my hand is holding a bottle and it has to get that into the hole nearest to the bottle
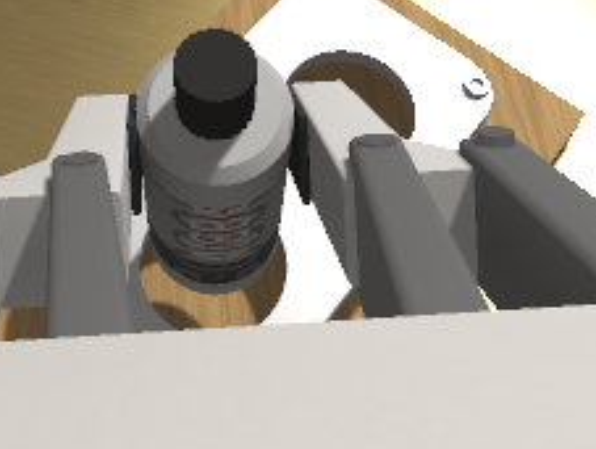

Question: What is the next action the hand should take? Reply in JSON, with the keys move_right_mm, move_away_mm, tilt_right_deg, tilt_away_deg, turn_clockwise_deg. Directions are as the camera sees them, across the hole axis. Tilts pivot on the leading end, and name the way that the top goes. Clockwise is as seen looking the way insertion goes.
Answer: {"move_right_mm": 0.0, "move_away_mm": -1.3, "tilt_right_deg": 0, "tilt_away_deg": 0, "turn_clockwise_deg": 0}
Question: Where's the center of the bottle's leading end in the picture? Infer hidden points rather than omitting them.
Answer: [213, 233]
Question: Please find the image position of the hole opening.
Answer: [212, 262]
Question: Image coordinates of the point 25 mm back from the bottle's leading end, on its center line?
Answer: [213, 177]
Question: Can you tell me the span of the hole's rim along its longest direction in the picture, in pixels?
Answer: 149
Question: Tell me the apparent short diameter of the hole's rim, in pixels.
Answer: 145
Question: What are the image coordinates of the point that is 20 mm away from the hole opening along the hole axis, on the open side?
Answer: [213, 222]
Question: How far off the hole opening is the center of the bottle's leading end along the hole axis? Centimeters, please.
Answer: 1.16 cm
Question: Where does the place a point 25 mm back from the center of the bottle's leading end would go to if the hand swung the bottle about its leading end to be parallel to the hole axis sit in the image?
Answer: [213, 177]
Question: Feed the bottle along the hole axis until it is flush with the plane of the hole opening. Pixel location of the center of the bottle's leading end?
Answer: [213, 255]
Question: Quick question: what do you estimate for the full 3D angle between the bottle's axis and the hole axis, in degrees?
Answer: 0
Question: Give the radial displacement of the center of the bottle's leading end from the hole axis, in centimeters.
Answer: 0.13
